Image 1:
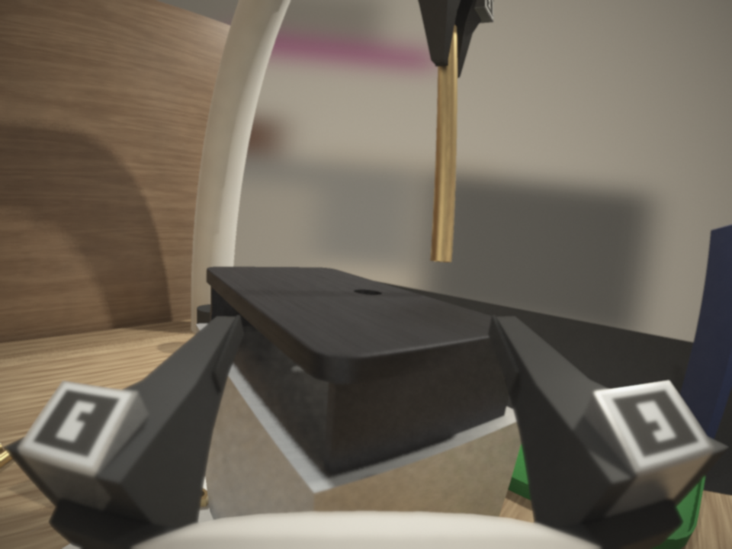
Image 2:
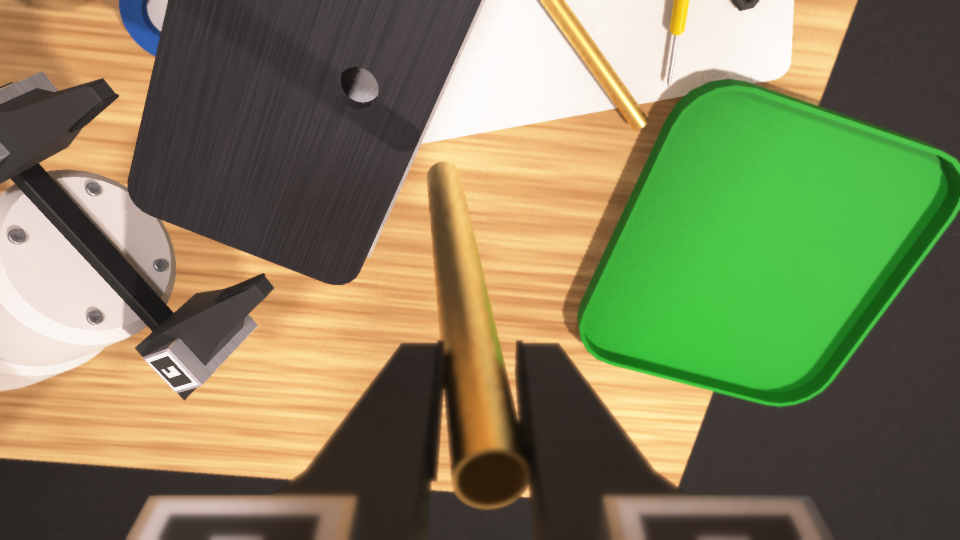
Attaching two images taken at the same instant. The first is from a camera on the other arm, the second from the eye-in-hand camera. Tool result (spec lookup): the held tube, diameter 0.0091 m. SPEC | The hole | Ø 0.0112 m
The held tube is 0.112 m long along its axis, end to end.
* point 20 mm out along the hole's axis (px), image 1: (372, 240)
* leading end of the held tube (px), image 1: (440, 261)
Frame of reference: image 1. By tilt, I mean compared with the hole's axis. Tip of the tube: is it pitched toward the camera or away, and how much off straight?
Toward, 7°
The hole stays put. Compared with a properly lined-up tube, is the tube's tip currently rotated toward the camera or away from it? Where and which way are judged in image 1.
The tip is rotated 7° toward the camera.
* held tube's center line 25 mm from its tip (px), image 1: (444, 202)
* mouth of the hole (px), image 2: (357, 88)
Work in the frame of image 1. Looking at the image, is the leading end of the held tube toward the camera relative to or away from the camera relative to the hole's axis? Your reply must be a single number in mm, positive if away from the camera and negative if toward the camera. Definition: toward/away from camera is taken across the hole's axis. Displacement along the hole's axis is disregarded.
12.5
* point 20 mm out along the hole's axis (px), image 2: (344, 110)
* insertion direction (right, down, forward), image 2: [0.00, -0.51, 0.86]
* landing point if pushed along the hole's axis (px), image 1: (437, 294)
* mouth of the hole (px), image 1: (367, 292)
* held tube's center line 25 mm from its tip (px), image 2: (449, 211)
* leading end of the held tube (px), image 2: (443, 178)
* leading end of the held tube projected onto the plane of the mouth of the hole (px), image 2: (446, 159)
